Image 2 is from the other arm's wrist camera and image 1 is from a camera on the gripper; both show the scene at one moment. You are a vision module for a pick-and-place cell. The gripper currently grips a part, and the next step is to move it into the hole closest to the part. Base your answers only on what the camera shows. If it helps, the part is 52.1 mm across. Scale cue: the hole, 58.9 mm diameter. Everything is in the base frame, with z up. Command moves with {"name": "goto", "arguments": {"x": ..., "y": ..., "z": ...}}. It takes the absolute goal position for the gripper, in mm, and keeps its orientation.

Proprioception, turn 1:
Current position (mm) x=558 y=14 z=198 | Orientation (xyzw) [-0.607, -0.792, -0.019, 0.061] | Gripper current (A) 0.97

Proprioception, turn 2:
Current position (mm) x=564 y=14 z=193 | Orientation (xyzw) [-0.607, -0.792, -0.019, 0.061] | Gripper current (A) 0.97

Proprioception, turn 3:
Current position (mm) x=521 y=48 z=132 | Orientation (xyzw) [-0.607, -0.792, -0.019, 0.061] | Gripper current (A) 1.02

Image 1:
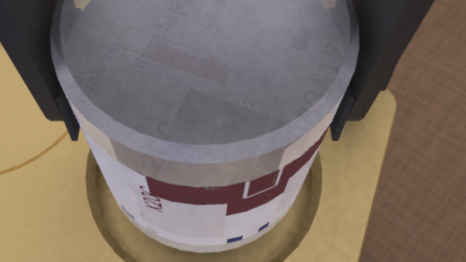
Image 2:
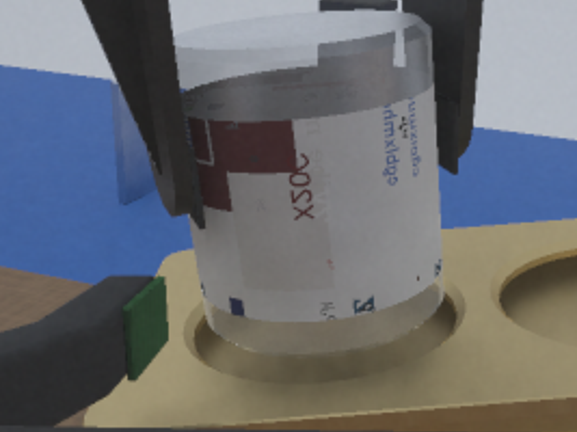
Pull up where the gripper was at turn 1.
x=558 y=14 z=198
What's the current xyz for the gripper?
x=521 y=48 z=132
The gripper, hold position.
{"name": "goto", "arguments": {"x": 521, "y": 48, "z": 132}}
